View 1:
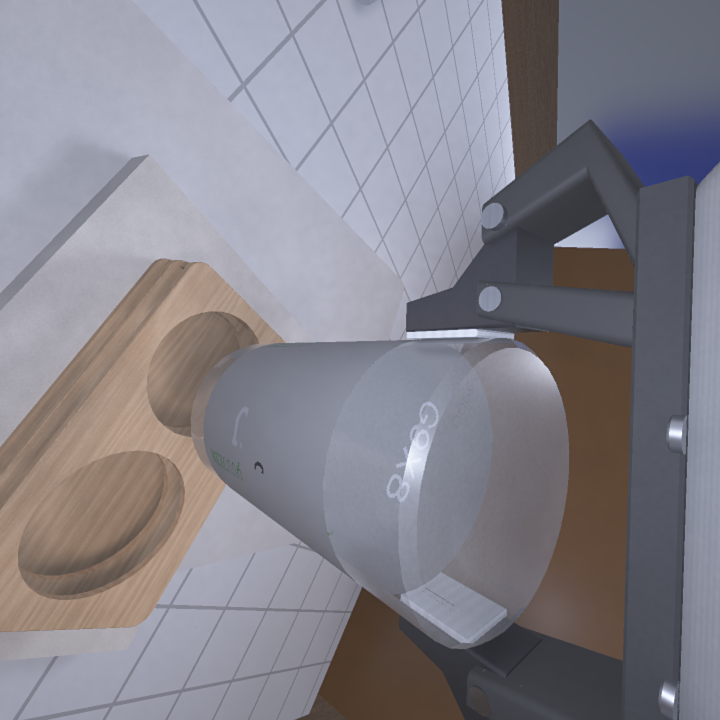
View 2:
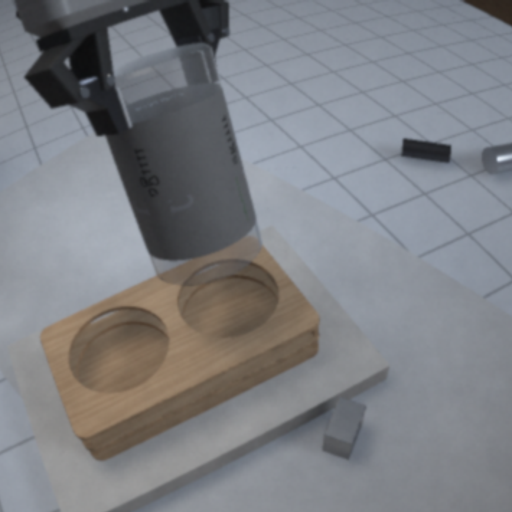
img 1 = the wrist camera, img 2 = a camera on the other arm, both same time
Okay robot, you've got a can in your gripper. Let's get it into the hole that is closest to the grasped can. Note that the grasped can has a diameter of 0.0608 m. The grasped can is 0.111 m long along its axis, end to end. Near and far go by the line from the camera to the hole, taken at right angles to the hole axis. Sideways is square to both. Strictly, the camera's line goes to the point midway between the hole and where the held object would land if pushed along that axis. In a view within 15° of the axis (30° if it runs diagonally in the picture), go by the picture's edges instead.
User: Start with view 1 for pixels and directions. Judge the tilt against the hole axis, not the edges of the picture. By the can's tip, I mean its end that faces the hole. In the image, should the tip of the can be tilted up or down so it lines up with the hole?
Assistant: up
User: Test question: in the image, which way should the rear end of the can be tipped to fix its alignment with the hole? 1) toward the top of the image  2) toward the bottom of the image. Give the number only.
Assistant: 2
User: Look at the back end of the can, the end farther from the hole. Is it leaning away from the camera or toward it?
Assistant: Toward it
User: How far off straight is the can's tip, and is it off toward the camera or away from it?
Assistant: 19°, away from the camera
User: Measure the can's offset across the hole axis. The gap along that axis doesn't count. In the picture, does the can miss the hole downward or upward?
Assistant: It misses downward in the picture.
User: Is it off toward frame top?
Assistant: No
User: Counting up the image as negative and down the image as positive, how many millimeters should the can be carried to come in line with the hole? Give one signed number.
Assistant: -8.1 mm
